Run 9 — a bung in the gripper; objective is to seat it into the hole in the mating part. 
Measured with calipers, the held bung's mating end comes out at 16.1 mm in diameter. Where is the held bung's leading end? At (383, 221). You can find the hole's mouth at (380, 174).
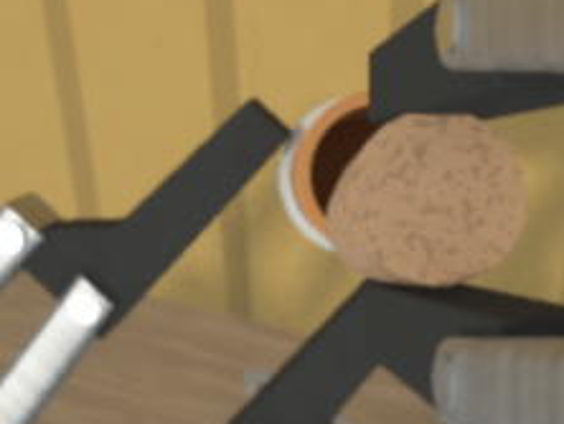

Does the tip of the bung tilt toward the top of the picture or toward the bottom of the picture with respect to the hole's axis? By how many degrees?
down, 6.5 degrees
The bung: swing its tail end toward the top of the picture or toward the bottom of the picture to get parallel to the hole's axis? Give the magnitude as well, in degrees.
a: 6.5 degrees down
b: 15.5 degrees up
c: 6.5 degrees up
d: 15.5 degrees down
a
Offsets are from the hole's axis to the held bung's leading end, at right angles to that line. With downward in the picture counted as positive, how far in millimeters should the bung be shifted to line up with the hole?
-6 mm
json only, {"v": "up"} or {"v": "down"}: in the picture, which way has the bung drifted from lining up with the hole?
{"v": "down"}
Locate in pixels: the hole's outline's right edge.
(450, 174)
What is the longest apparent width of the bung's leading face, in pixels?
116 px
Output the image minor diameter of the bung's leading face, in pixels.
113 px
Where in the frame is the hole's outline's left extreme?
(309, 174)
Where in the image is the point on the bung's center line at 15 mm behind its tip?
(408, 210)
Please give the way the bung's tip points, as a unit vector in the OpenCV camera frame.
[-0.07, 0.10, 0.99]
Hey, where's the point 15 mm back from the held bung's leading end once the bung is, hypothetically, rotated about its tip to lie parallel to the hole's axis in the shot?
(397, 226)
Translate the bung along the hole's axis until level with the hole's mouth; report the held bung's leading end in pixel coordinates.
(383, 221)
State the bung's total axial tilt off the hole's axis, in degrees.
8.0 degrees
